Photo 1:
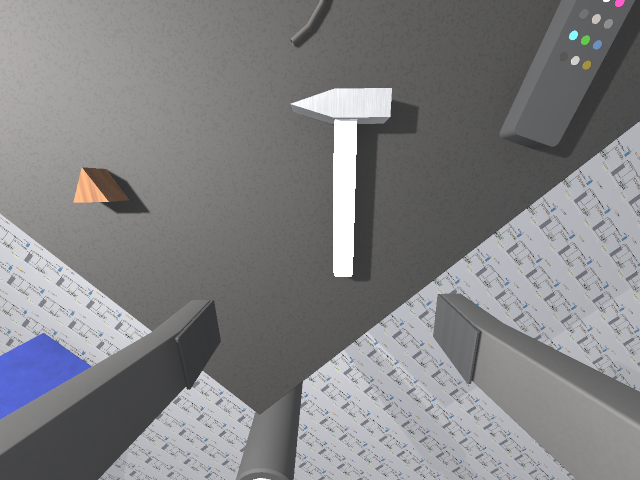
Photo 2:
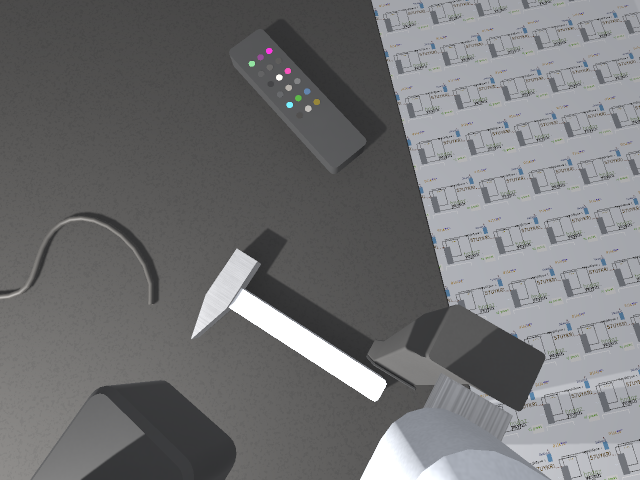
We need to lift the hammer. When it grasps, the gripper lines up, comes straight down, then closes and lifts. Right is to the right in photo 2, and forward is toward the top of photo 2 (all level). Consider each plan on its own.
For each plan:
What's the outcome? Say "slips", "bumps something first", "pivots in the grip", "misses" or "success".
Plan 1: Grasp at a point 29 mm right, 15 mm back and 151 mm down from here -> pivots in the grip
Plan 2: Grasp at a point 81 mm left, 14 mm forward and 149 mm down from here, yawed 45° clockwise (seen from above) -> bumps something first
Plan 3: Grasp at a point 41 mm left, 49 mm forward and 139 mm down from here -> misses
